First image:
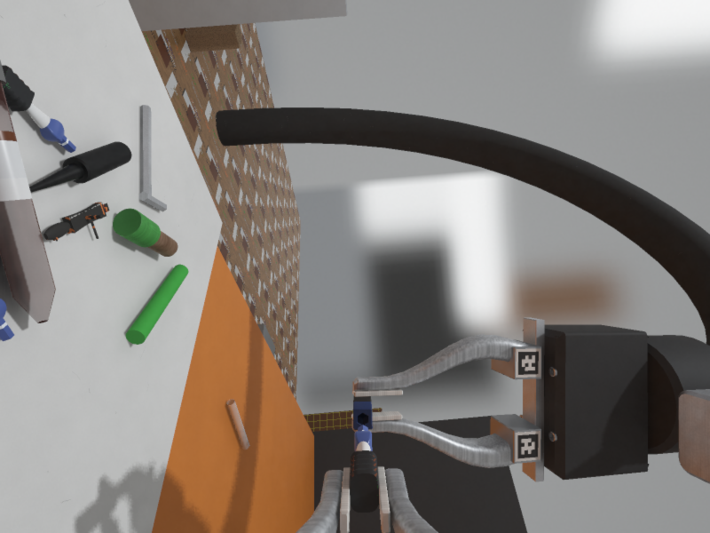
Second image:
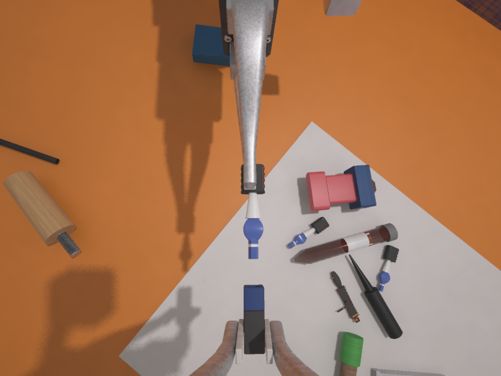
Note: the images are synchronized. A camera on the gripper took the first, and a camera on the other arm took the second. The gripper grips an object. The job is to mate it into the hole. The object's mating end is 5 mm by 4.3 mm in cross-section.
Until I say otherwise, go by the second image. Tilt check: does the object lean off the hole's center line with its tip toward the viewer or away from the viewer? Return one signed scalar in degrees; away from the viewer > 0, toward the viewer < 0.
0
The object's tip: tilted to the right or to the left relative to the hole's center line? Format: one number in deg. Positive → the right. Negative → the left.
0
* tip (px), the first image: [363, 430]
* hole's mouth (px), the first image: [362, 419]
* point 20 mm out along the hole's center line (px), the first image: [363, 437]
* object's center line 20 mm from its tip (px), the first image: [363, 451]
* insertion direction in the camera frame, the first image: [0.00, 0.03, 1.00]
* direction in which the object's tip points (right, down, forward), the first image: [0.00, 0.03, 1.00]
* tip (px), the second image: [253, 258]
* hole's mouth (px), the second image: [253, 285]
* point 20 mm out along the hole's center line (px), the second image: [253, 244]
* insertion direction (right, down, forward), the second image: [0.01, 0.98, -0.21]
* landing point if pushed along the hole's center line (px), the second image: [253, 285]
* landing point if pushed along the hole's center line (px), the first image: [362, 419]
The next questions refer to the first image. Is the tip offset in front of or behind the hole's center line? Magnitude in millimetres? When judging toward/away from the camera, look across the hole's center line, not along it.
0.0 mm
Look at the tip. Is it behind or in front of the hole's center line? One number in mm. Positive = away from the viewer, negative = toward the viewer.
0.0
